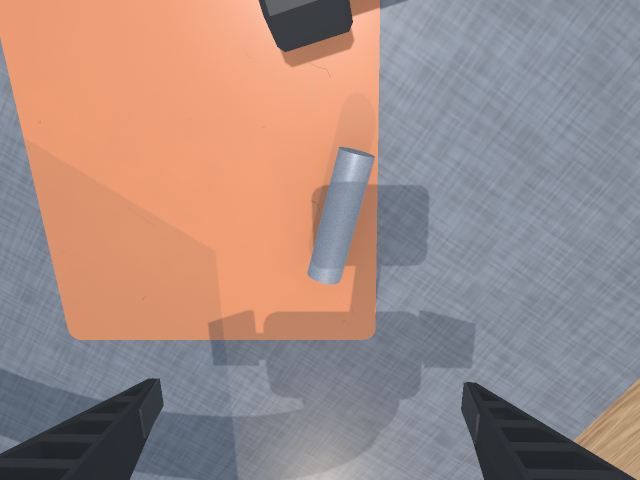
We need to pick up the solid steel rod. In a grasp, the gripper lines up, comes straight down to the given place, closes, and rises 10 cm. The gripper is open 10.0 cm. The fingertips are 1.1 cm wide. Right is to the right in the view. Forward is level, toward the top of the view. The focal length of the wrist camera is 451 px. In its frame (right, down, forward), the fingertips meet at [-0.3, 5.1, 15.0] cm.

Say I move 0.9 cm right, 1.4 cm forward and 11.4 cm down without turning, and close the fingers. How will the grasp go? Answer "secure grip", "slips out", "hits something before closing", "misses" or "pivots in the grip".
misses

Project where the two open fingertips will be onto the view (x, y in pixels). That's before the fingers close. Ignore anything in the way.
[249, 242] and [428, 242]
